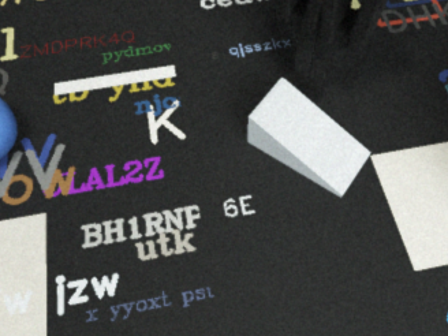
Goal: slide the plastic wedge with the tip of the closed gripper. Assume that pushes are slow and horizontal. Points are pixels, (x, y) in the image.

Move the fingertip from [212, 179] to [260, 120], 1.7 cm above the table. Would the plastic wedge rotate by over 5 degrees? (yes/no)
yes
